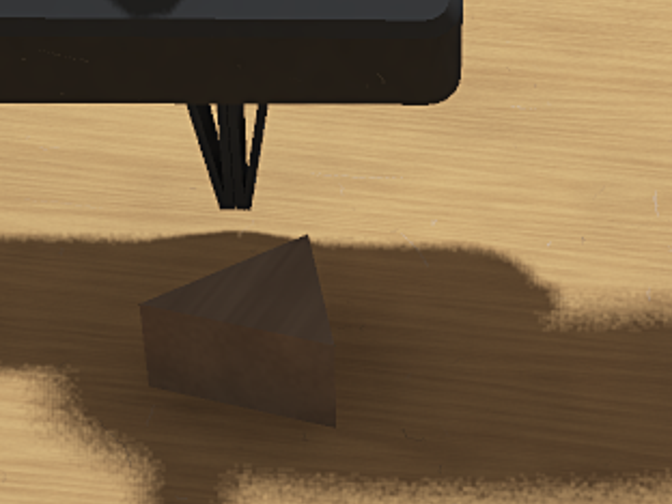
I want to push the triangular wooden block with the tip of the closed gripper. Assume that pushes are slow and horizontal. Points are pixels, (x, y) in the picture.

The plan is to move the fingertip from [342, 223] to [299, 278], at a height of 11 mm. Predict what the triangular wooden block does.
It slides along with almost no turn.
